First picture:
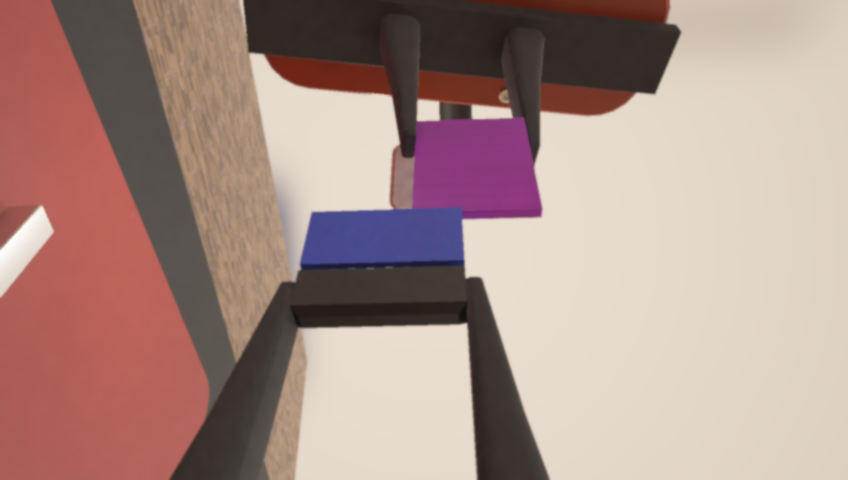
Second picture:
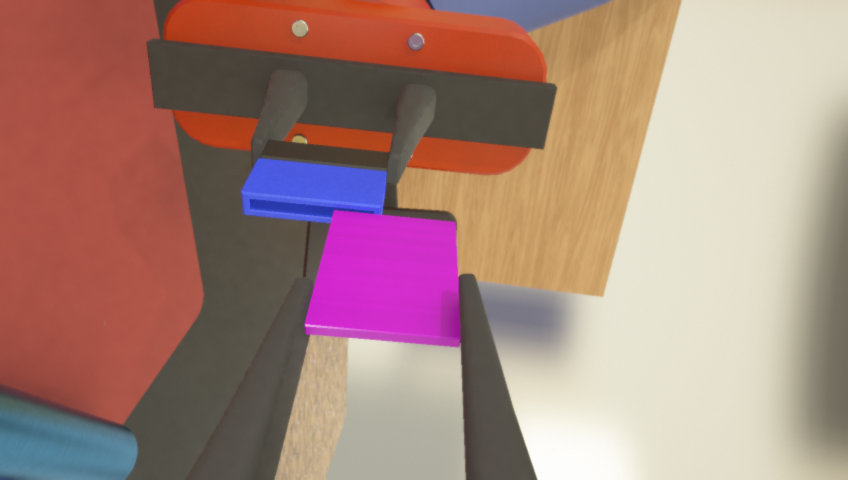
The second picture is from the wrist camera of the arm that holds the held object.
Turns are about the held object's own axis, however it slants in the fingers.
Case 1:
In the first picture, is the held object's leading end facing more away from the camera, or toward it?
Toward

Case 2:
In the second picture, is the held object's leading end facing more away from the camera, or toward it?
Away

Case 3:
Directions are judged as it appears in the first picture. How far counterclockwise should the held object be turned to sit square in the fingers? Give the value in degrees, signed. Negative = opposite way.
-9

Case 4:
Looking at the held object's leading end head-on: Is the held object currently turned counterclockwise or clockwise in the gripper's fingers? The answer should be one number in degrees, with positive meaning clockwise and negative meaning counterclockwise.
-9

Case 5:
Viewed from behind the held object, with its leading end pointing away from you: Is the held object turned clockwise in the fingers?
Yes
